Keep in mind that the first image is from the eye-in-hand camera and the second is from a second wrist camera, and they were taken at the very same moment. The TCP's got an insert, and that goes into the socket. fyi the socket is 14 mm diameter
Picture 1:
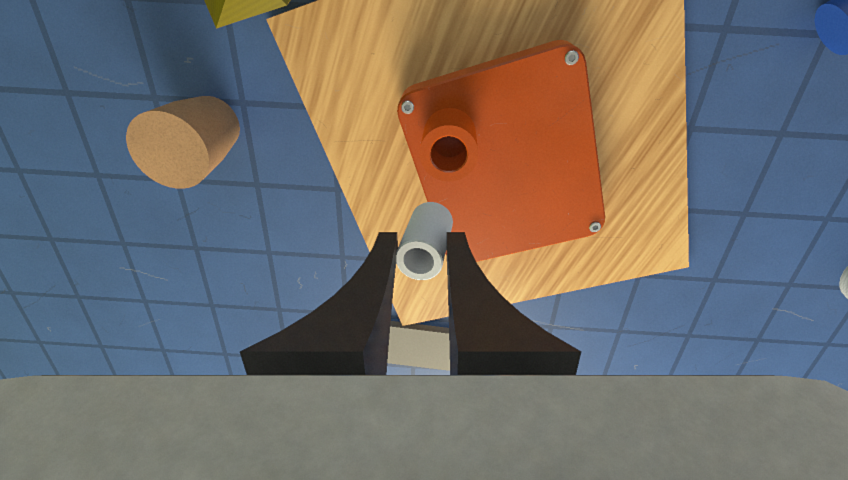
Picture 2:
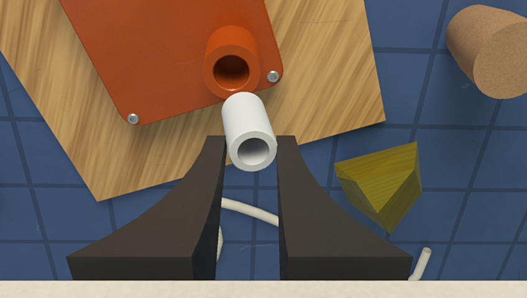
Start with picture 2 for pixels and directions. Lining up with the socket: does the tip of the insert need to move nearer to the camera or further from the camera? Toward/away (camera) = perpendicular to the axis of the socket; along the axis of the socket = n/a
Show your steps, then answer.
Picture 2: tip at (243, 111), socket at (231, 73)
Picture 1: tip at (432, 220), socket at (448, 154)
Let g be the gap along the axis, d the offset away from picture 2's camera, and s the offset to the right in picture 2
s ≈ 4.1 mm
In picture 2 it looks 11.2 mm out along the axis: 0.38 g + 0.93 d - 0.03 s = 11.2
In picture 1 it looks 20.2 mm out along the axis: 0.35 g - 0.94 d - 0.02 s = 20.2
Solving: g = 43.2 mm, d = -5.5 mm
Answer: further
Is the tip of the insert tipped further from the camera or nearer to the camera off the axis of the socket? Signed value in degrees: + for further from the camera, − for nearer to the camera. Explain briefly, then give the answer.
Tip at (243, 111)
20 mm back along its center line: (252, 146)
If it were straight, that would be at (243, 146)
The difference has a component of 0.3 px nearer to the camera
At about 3.28 px/mm, that's 0.3 / 3.28 = 0.1 mm
Its tail end leans asin(0.1 / 20) = 0° that way
Answer: 0
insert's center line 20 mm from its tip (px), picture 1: (420, 255)
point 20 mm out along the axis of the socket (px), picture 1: (447, 174)
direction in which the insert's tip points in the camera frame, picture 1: [0.15, -0.52, 0.84]
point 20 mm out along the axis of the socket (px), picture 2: (230, 95)
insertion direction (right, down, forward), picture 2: [-0.04, -0.52, 0.85]
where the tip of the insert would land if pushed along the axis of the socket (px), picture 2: (242, 59)
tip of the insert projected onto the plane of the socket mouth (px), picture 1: (437, 167)
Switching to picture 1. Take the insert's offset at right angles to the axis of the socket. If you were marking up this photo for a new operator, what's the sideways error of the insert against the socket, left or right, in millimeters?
Left, 4.0 mm
